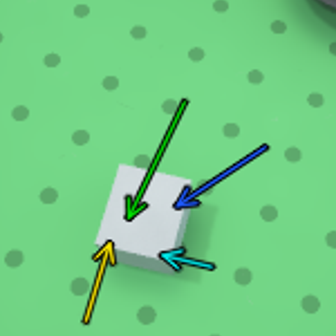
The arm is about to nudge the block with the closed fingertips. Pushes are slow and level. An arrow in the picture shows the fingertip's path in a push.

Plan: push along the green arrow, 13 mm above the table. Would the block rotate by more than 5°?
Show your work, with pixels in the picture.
The push goes from (184, 101) to (128, 217).
In the picture, it goes mostly down.
The center of mass is at (147, 220).
The push's line passes left of the center of mass.
Pushing down, left of the center of mass, turns it counterclockwise.
Answer: Yes
